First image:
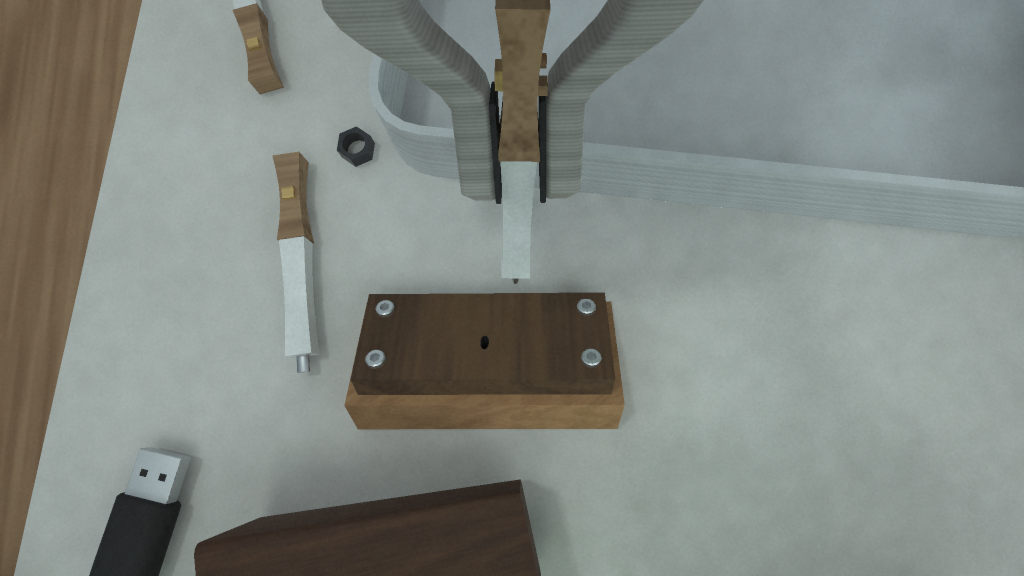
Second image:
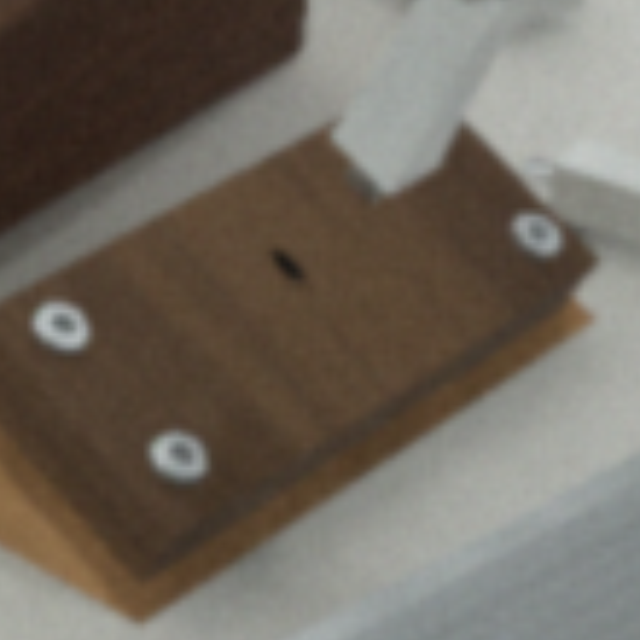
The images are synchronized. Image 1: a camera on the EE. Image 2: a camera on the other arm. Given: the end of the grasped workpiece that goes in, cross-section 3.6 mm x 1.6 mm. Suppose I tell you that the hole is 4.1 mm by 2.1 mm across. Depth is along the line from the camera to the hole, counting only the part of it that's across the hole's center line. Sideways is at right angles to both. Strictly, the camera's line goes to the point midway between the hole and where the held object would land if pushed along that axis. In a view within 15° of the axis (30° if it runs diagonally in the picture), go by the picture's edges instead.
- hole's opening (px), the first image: [484, 342]
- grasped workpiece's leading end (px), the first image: [515, 278]
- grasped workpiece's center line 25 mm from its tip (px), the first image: [517, 200]
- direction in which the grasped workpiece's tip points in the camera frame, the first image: [-0.01, 0.60, 0.80]
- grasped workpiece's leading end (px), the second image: [361, 188]
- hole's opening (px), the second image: [288, 266]
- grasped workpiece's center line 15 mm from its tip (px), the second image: [435, 65]
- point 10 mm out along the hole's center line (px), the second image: [334, 197]
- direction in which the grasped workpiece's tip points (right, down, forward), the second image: [-0.28, 0.50, 0.82]
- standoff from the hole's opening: 20 mm
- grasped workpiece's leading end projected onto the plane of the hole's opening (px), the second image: [263, 333]
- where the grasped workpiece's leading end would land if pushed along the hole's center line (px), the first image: [516, 328]
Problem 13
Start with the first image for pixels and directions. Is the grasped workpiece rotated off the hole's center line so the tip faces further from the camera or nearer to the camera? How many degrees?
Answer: 2° further
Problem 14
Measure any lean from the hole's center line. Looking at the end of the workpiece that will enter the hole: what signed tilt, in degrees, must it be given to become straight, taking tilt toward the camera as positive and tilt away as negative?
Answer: 2°
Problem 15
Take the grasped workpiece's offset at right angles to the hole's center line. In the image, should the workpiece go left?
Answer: Yes
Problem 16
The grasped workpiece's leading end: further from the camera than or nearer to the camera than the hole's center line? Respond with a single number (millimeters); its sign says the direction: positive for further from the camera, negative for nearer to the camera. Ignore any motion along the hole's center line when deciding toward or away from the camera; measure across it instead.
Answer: 4
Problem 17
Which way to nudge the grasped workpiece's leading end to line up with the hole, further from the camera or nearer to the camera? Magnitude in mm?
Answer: 4 mm nearer
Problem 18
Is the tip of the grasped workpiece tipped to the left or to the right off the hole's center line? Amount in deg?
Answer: 2° left
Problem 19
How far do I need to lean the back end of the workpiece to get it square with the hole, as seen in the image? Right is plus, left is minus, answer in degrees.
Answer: -2°
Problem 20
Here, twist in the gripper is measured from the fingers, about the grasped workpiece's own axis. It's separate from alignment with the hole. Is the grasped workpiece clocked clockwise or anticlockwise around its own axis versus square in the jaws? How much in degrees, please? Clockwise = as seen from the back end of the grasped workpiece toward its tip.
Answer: 0°
